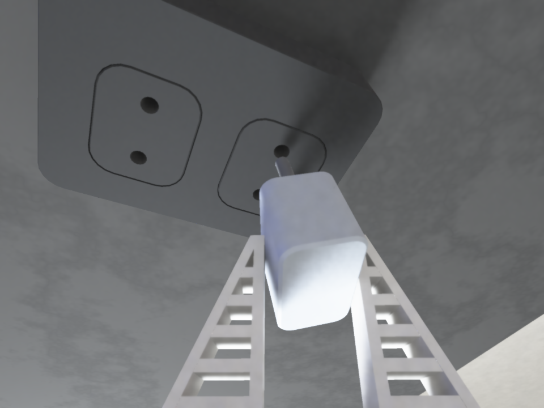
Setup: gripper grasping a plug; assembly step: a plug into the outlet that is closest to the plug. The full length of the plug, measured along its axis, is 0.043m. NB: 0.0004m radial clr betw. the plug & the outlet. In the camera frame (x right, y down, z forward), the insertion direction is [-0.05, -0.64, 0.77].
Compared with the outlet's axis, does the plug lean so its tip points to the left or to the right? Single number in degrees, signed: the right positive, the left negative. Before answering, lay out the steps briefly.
Tip at [281, 184]
30 mm back along its center line: [305, 251]
If it were straight, that would be at [288, 249]
The difference has a component of 17.1 px to the right
At about 3.63 px/mm, that's 17.1 / 3.63 = 4.7 mm
Its back end leans asin(4.7 / 30) = 9° that way, so its tip points to the left
Answer: -9
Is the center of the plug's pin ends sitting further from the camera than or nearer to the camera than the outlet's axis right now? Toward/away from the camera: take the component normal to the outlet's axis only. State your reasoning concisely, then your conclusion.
Tip at [281, 184], outlet at [270, 174]
Gap along the axis ≈ 2.3 mm
Pushed straight in, it lands at [280, 180]
Its miss has a component of 6.9 px further from the camera
Scale that way ≈ 2.39 px/mm
Offset = 6.9 / 2.39 = 2.9 mm
Answer: further
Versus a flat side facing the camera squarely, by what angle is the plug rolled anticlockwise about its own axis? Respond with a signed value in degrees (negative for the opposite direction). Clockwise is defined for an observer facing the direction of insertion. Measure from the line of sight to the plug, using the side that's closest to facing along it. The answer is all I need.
-16
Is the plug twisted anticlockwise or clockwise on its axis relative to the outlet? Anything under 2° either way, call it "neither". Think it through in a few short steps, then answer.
Across its tip, its midline runs from [275, 185] to [287, 183]
Matched to the outlet, that would run from [275, 183] to [286, 185]
So it's rolled about 24° anticlockwise
Answer: anticlockwise
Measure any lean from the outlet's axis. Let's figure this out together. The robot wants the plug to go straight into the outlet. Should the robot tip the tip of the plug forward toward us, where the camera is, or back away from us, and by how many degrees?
Back away from us, 4 degrees.
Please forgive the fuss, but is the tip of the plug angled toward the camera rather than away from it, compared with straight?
Yes
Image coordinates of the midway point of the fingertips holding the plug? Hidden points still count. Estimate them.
[306, 244]
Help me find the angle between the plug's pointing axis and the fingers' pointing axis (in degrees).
18°
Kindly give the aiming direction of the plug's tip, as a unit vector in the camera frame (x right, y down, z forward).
[-0.21, -0.67, 0.72]
